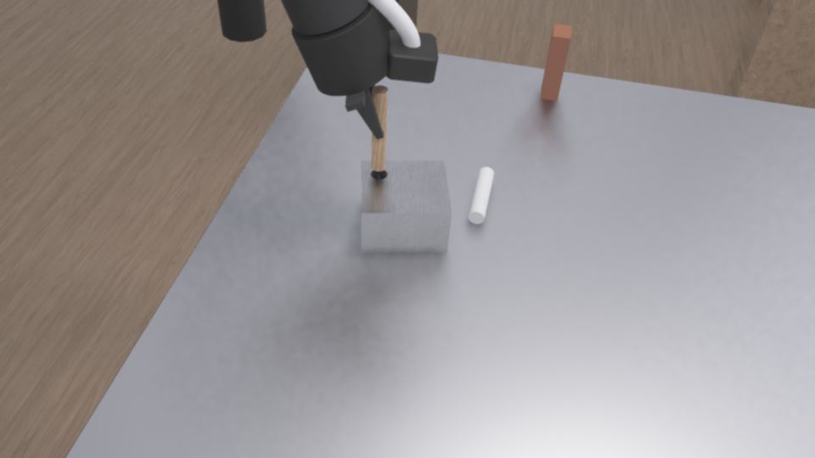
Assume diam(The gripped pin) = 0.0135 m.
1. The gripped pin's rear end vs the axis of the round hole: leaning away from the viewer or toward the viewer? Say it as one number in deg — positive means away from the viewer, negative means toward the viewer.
0
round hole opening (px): [379, 174]
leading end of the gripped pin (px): [378, 166]
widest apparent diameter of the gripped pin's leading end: 14 px
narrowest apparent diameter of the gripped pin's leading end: 9 px
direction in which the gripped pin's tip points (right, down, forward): [-0.04, 0.73, 0.68]
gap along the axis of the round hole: 0.84 cm
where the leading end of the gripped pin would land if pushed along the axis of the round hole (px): [378, 174]
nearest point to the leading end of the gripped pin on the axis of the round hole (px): [379, 167]
